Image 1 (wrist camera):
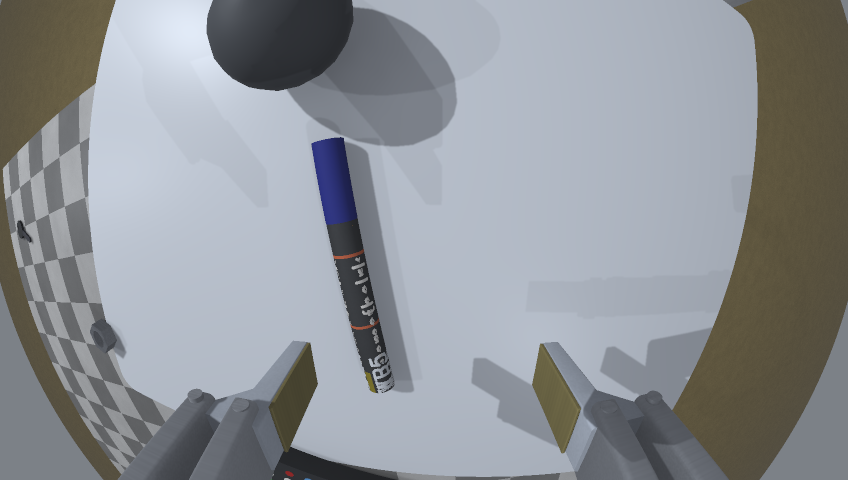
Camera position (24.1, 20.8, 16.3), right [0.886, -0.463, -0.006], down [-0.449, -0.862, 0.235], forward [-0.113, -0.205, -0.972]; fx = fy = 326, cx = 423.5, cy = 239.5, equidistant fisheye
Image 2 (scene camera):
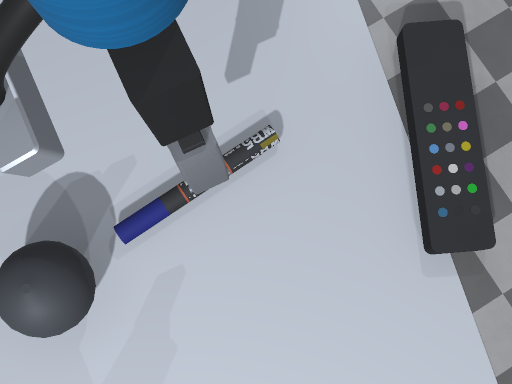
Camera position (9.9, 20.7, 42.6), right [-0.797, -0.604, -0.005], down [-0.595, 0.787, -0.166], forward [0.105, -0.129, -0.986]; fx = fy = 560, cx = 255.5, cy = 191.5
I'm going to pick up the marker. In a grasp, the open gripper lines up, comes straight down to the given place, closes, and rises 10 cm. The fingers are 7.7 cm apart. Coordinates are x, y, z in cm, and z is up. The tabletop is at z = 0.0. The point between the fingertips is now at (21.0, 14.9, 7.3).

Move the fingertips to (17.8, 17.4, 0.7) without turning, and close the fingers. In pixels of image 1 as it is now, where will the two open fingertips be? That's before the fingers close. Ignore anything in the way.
(281, 278) and (421, 281)

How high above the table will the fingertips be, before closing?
0.7 cm

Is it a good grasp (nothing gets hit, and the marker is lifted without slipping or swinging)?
Yes.

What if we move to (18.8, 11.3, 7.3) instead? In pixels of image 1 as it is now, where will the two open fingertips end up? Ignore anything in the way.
(325, 441) and (511, 443)

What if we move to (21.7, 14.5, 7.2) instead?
(337, 364) and (556, 362)

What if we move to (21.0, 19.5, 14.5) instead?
(53, 365) and (598, 448)

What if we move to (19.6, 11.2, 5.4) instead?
(350, 410) and (520, 409)
